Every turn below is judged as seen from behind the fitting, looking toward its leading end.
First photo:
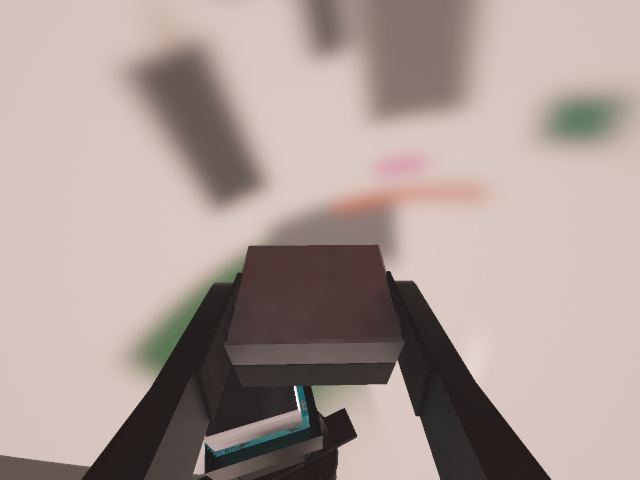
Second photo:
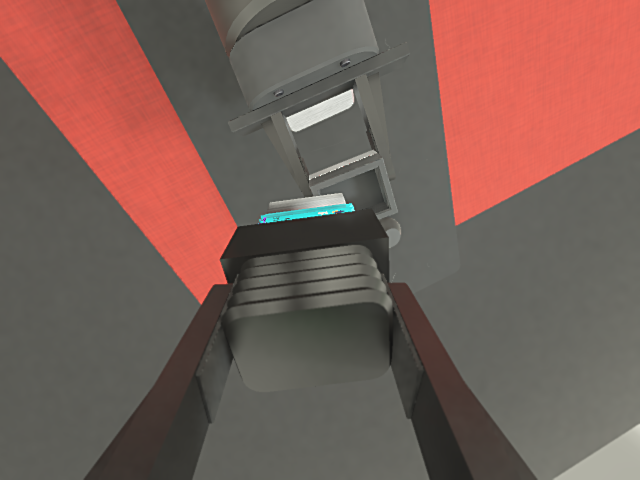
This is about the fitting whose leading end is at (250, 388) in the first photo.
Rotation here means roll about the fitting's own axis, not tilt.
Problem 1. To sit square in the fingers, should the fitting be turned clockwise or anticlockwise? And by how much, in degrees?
Clockwise, 8.0°
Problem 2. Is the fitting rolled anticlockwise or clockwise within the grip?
Anticlockwise
